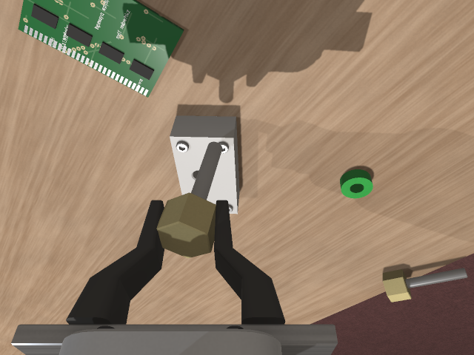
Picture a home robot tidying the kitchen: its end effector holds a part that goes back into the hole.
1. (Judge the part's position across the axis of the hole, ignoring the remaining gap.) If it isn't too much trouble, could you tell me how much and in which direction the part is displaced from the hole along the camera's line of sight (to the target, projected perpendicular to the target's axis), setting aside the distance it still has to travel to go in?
29.0 mm toward the camera
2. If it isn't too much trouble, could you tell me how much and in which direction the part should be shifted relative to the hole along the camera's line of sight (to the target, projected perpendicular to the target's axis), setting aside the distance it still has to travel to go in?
29.0 mm away from the camera
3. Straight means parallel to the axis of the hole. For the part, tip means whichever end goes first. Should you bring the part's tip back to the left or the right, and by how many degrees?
The left, 5.7°
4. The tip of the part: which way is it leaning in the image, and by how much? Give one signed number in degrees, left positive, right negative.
-5.7°
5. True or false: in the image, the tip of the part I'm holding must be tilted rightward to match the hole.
False
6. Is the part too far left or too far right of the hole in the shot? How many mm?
Right, 4.9 mm
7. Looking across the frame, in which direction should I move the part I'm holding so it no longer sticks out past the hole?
To the left.
